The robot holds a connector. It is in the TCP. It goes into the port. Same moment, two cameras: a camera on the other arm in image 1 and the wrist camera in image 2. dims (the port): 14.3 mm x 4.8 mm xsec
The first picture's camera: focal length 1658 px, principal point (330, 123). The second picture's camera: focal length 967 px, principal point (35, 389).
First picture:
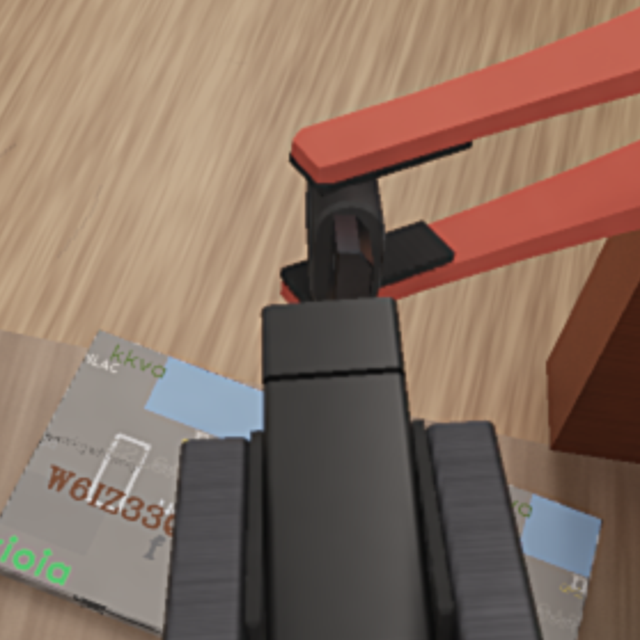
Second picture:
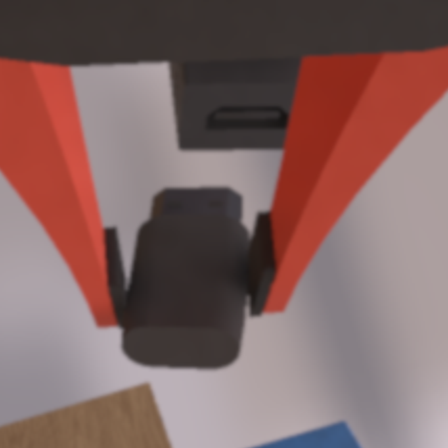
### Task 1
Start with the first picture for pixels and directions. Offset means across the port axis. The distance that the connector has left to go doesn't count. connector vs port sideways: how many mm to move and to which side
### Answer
3 mm, left
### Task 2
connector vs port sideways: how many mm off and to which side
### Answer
3 mm, right
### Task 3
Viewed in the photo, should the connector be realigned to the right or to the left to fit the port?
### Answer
Left
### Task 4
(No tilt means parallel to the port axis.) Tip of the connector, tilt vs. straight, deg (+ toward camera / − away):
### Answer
9°
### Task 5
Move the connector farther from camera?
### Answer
No
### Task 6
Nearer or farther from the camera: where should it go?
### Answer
nearer
